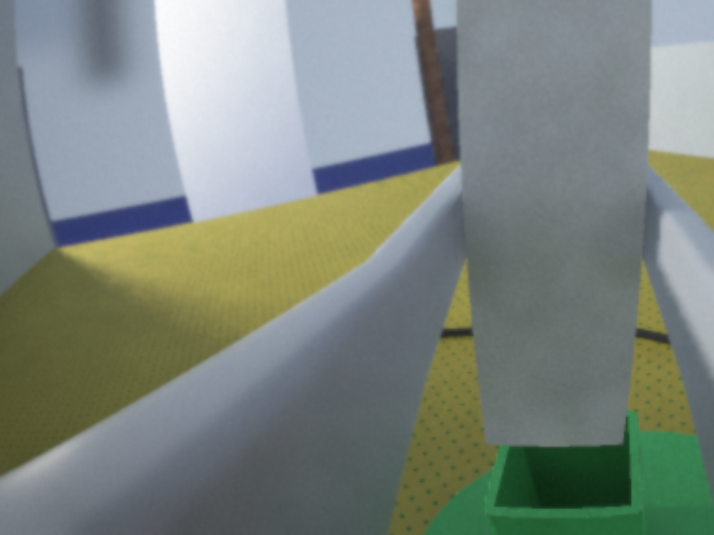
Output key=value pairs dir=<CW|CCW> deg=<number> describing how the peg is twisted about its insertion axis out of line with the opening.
dir=CCW deg=5.3
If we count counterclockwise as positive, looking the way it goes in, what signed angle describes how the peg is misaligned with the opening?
5.3°
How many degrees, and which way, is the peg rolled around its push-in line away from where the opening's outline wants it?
5.3° counterclockwise.
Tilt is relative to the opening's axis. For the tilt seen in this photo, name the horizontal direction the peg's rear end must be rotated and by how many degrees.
Left, 7.6°
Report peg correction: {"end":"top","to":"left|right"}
{"end":"top","to":"left"}
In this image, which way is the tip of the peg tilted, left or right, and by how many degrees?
Left, 7.6 degrees
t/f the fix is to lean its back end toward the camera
false
